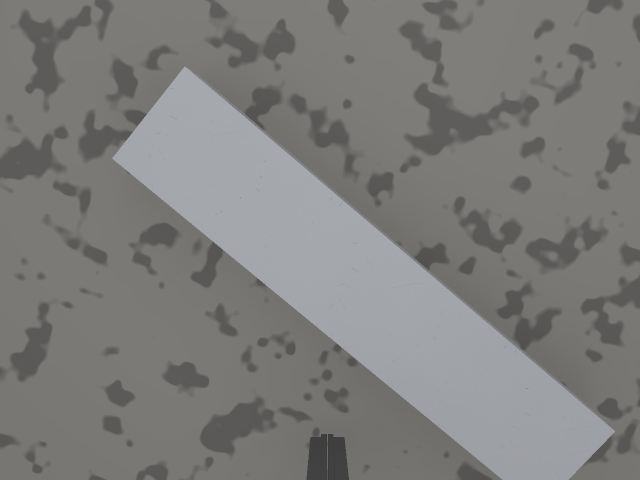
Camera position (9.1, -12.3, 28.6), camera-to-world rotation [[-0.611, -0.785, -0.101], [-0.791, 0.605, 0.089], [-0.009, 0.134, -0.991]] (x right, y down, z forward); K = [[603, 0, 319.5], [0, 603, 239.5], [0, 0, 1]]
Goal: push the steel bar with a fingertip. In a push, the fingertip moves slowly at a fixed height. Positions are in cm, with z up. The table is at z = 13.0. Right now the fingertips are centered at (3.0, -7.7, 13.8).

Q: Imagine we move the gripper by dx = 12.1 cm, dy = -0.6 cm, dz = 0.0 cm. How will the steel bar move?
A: It slides along with almost no turn.
